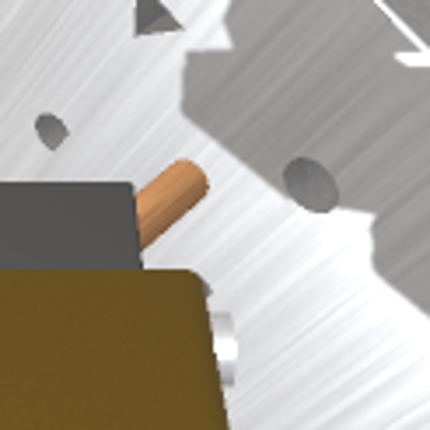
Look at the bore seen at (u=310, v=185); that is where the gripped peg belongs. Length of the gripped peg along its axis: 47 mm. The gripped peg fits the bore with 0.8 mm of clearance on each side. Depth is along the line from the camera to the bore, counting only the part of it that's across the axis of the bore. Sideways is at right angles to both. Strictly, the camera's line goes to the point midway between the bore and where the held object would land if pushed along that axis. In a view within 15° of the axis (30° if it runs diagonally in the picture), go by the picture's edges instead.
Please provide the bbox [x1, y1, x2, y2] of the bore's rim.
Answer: [283, 157, 338, 213]
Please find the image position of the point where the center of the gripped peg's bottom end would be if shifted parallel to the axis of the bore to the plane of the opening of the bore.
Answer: (226, 148)
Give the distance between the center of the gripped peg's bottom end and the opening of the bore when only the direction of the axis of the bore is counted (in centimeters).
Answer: 0.67
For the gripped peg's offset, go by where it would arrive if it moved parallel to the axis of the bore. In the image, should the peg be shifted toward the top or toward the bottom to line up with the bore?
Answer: Toward the bottom
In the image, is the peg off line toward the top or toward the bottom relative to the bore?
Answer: Toward the top
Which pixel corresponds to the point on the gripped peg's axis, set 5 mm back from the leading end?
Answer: (160, 203)
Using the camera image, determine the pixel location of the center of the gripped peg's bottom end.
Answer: (189, 179)
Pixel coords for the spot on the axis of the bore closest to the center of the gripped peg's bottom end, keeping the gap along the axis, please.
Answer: (275, 219)
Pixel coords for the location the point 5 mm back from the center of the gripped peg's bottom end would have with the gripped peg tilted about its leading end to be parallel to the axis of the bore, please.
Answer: (160, 203)
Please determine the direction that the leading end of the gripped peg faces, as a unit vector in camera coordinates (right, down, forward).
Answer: [0.63, -0.36, 0.68]
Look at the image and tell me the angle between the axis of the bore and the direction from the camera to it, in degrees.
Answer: 44.5
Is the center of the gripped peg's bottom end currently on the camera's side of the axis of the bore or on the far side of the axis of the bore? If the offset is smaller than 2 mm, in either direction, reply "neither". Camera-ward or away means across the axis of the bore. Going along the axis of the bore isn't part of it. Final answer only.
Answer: Far side
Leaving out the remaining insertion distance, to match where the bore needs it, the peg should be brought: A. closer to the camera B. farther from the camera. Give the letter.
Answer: A
